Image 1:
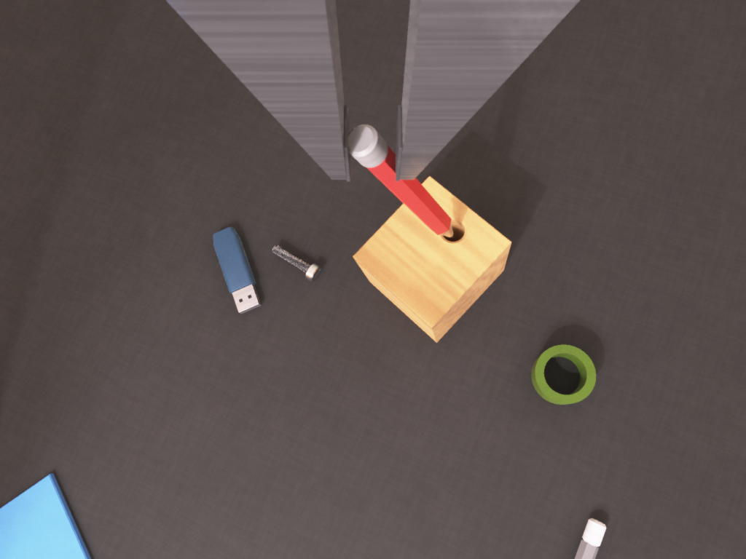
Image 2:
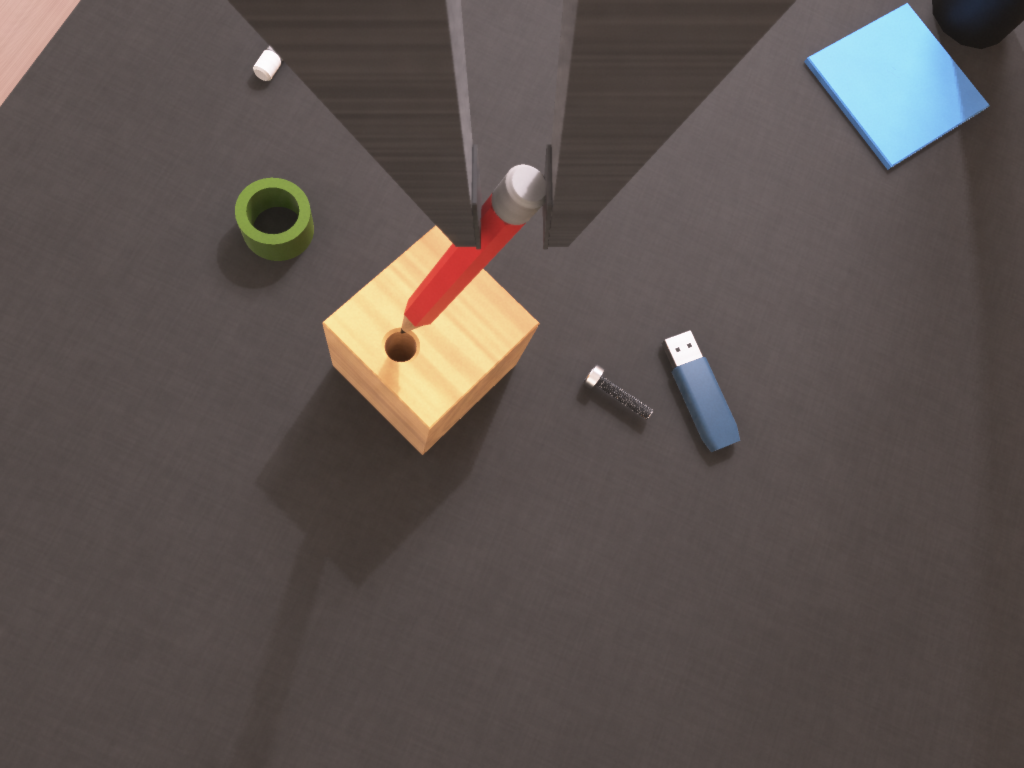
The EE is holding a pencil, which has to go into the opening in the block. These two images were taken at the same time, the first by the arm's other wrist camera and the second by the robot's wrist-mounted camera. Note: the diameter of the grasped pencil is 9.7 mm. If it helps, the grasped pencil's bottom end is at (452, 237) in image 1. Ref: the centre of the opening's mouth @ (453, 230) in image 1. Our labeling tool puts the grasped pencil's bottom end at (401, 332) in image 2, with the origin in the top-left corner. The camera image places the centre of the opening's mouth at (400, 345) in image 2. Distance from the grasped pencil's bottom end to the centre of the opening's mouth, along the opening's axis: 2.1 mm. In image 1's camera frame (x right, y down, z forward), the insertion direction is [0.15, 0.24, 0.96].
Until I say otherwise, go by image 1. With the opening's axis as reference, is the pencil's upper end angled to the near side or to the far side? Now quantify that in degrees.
0°
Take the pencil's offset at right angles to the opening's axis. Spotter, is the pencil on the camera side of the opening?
Yes
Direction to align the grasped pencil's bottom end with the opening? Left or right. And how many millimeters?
0.3 mm right
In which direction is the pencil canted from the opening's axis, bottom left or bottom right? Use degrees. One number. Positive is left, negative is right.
-14
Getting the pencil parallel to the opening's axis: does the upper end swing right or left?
right
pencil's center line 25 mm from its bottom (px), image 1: (436, 219)
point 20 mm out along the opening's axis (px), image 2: (401, 325)
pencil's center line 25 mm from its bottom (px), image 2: (424, 305)
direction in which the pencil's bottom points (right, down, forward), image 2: [-0.39, 0.24, 0.89]
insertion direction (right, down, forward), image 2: [-0.15, 0.25, 0.96]
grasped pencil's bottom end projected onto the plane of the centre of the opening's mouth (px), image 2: (401, 334)
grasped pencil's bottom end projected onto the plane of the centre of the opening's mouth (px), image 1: (453, 238)
